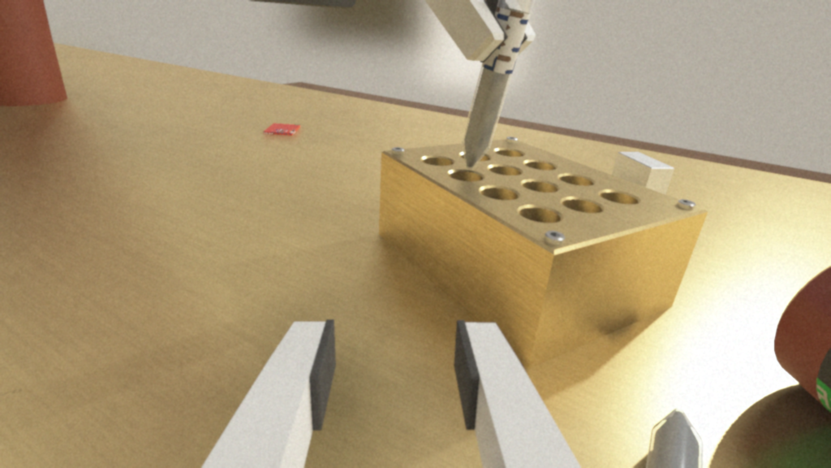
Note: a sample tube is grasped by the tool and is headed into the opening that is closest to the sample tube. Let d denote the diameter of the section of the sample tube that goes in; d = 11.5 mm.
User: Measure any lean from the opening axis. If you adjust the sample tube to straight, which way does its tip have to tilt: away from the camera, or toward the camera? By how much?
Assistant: Toward the camera, 5.0 degrees
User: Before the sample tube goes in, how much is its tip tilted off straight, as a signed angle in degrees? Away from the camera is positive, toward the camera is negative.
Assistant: +5.0°
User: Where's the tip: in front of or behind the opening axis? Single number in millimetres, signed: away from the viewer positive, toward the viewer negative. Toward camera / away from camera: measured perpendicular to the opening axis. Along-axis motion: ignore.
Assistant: 5
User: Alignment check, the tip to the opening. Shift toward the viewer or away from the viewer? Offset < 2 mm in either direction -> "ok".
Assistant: Toward
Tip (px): (469,167)
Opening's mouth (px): (465,175)
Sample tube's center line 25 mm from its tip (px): (485,108)
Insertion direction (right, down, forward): [-0.07, 0.90, 0.44]
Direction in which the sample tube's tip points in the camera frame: [-0.19, 0.83, 0.52]
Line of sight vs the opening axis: 72.0°
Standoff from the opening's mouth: 1 mm
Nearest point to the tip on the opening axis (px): (466,171)
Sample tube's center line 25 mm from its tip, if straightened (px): (476,105)
